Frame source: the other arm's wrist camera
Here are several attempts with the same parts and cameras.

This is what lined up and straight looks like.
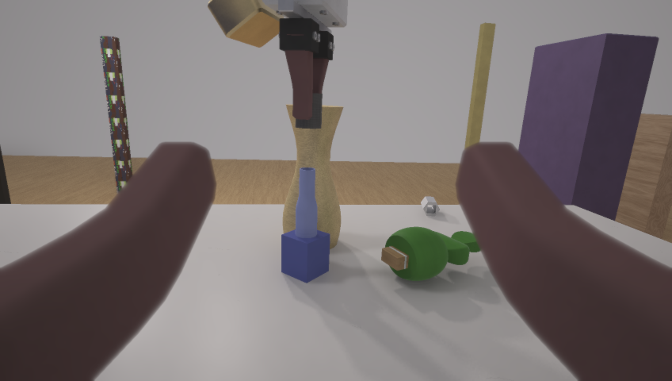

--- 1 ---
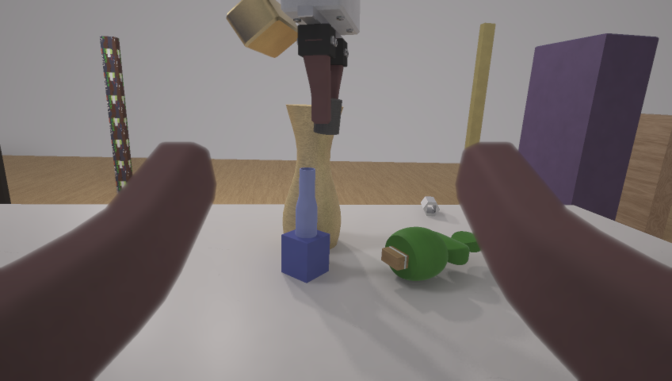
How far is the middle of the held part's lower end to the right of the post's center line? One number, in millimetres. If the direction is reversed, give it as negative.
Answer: 12.3
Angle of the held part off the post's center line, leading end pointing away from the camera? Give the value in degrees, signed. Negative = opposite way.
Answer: 4
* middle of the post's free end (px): (307, 168)

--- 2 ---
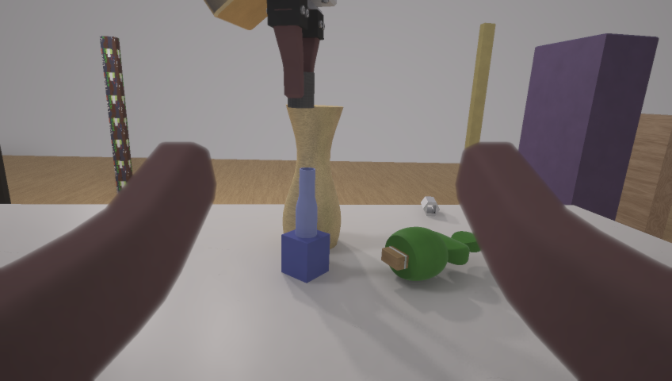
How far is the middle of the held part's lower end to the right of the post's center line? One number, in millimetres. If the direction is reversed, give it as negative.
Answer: -5.2
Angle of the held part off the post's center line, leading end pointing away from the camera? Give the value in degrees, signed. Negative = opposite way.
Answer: 2
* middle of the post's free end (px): (307, 168)

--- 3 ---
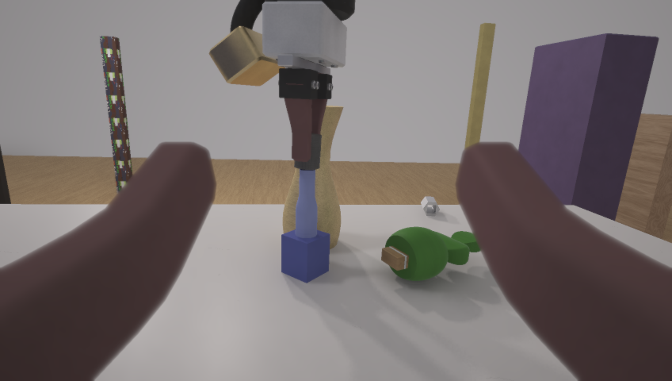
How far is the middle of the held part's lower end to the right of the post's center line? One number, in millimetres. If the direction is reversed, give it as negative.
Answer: -0.4
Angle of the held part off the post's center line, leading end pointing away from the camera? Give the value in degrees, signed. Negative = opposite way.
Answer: 0
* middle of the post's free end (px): (307, 168)

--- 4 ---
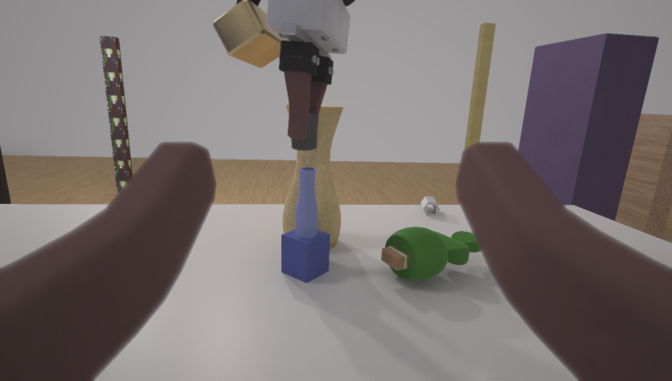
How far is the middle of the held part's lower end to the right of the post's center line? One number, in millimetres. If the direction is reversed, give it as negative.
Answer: -2.5
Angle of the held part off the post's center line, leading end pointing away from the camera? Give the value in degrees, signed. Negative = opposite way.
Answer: 8
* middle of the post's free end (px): (307, 168)

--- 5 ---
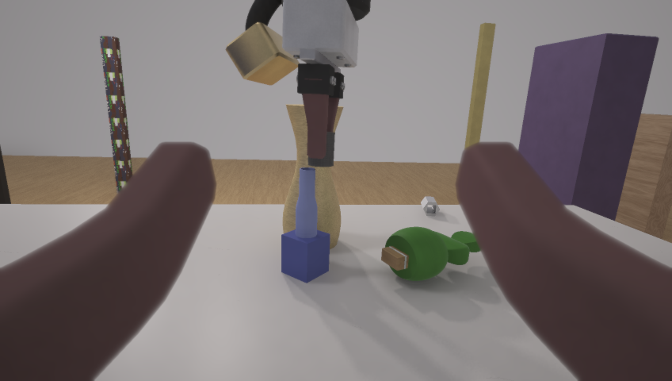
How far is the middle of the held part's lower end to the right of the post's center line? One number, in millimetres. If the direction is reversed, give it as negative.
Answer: 9.1
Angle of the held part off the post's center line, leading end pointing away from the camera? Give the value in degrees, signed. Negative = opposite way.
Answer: -3
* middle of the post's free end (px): (307, 168)

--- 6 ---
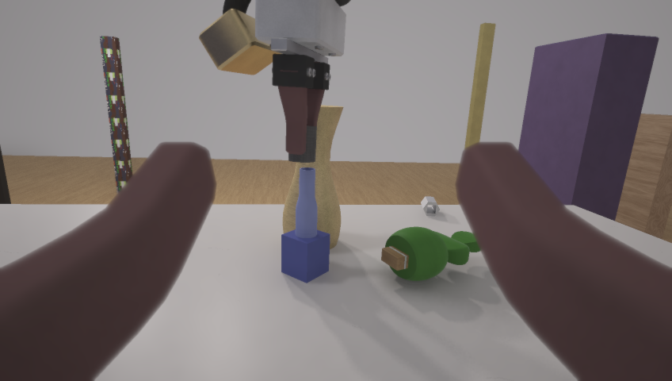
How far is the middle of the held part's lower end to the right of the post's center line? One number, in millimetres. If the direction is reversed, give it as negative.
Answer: -3.9
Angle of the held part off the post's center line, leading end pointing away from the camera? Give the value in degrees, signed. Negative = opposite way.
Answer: -3
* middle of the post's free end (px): (307, 168)

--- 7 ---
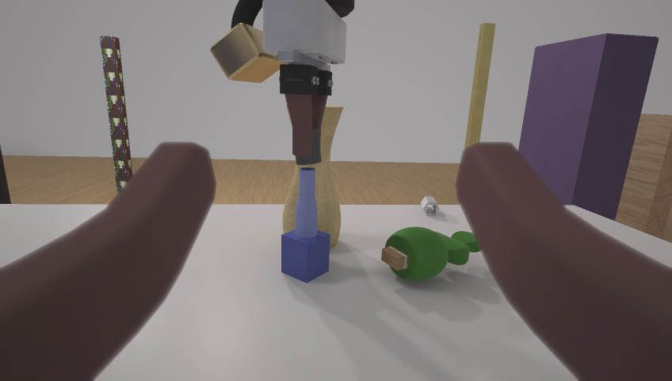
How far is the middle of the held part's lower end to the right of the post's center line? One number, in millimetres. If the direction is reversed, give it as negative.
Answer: 0.9
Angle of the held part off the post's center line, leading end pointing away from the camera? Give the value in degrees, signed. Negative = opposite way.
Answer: -2
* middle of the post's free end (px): (307, 168)
